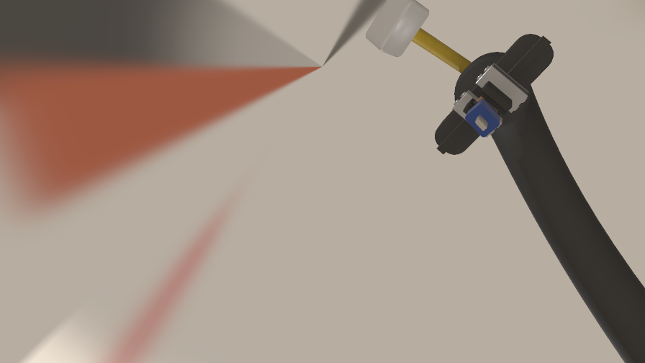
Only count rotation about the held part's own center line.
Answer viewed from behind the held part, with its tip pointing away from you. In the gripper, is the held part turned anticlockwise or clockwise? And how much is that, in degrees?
6° anticlockwise

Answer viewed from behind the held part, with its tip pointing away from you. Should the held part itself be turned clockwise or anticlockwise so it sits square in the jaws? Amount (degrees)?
6° clockwise
